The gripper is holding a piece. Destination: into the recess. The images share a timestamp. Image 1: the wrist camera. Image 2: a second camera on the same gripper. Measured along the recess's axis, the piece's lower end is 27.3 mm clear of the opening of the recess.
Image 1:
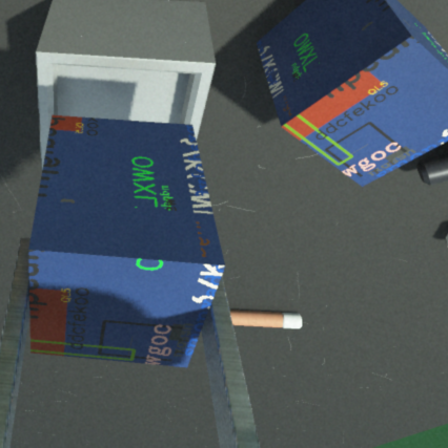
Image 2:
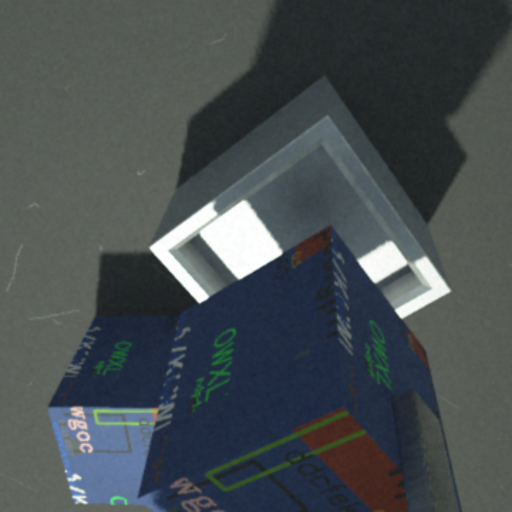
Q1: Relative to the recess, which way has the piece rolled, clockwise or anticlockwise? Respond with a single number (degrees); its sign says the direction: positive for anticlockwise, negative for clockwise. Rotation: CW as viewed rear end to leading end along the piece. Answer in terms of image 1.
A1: -1
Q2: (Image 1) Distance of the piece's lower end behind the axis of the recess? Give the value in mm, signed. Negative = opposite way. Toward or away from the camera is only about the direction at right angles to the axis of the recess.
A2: -3
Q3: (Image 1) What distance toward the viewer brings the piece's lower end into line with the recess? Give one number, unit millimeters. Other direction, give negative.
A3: -3
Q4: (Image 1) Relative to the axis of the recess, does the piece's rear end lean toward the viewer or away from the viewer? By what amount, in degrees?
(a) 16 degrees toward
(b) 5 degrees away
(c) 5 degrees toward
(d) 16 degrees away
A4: c
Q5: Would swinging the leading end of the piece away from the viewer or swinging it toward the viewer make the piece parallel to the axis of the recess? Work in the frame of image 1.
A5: toward
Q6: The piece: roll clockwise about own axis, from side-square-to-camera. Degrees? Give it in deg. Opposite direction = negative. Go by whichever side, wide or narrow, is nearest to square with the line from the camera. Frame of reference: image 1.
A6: 6
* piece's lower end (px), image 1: (114, 173)
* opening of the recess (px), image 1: (117, 127)
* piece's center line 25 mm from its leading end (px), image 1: (115, 228)
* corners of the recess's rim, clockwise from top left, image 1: (52, 67), (195, 77), (173, 178), (54, 167)
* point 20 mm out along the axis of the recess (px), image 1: (114, 164)
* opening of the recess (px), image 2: (299, 269)
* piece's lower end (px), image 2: (303, 331)
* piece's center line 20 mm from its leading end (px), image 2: (303, 390)
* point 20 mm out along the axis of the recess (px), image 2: (297, 306)
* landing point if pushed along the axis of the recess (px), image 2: (304, 277)
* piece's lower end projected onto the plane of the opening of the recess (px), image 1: (118, 120)
